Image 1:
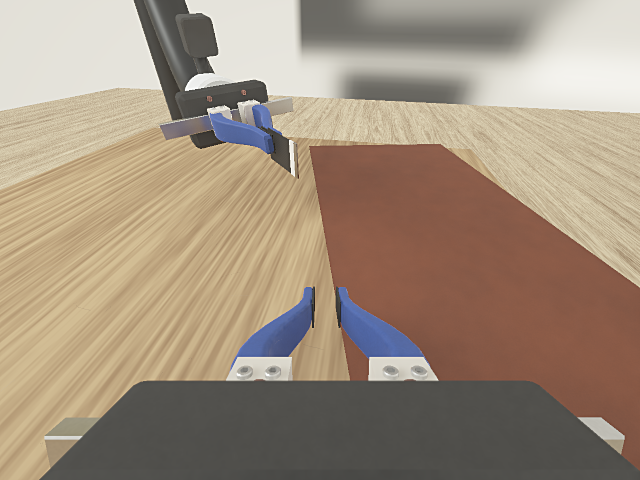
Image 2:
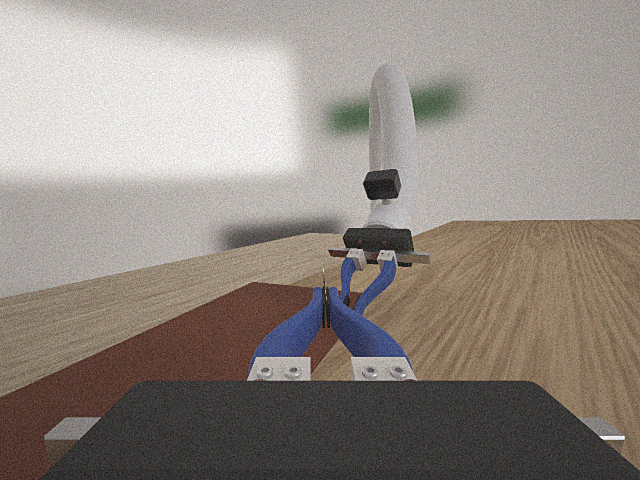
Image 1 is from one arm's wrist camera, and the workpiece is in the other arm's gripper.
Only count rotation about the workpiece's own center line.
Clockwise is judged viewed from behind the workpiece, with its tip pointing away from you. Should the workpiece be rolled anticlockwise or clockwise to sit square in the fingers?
Clockwise
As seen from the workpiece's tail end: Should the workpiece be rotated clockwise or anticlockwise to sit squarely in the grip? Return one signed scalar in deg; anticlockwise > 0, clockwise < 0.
-5
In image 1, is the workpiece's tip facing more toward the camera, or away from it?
Toward
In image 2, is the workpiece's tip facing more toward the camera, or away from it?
Away
